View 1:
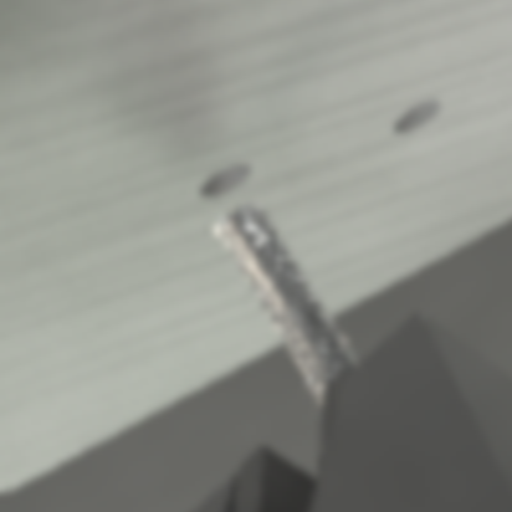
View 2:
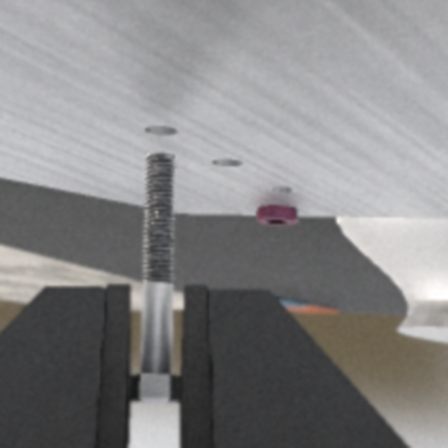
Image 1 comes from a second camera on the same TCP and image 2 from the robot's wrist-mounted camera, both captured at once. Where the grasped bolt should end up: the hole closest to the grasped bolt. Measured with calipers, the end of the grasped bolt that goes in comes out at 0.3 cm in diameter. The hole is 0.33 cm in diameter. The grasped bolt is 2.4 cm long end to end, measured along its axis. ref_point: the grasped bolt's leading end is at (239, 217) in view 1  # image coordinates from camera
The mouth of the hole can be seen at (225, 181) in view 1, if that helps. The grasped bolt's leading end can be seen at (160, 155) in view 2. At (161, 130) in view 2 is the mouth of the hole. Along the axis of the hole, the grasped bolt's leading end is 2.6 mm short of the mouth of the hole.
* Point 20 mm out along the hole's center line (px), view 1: (395, 478)
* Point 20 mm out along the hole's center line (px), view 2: (150, 337)
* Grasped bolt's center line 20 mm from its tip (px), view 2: (156, 364)
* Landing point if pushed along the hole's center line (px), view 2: (161, 128)
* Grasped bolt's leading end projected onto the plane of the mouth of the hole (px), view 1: (217, 180)
